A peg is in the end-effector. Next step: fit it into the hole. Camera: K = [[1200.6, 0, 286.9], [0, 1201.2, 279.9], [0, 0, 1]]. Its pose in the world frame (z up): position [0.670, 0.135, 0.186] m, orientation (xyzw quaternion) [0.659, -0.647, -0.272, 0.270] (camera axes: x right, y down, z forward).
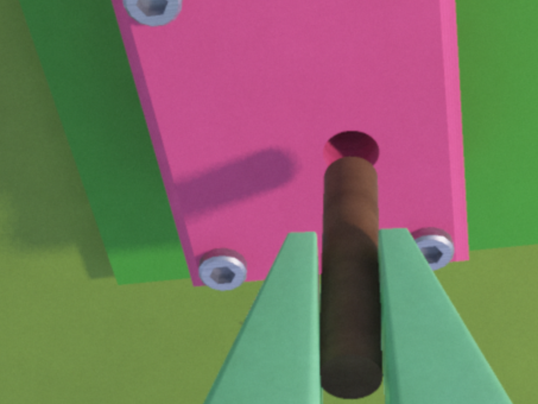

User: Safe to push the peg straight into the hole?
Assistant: No. Tilt the peg's rear end 3.2° away from the camera, pivoting on its tip. Shift the peg 2 mm away from the camera. Then push it straight in.
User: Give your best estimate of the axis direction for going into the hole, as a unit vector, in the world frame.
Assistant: [0.00, 0.00, -1.00]
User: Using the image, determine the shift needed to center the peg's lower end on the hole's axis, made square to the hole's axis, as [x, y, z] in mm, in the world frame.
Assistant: [-2.4, -0.4, 0.0]
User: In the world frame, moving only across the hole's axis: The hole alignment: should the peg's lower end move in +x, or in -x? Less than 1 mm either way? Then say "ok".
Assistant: -x
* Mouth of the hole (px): [351, 152]
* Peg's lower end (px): [350, 178]
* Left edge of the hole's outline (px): [322, 154]
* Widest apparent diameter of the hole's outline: 57 px
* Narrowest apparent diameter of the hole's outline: 44 px
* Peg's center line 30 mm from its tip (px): [350, 354]
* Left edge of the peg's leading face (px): [323, 179]
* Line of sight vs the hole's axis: 39.1°
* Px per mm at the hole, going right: 7.8
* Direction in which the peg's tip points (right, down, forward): [0.04, -0.67, 0.74]
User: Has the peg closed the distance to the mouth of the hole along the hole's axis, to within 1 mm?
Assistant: No
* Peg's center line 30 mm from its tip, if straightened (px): [358, 365]
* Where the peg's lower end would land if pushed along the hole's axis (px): [348, 137]
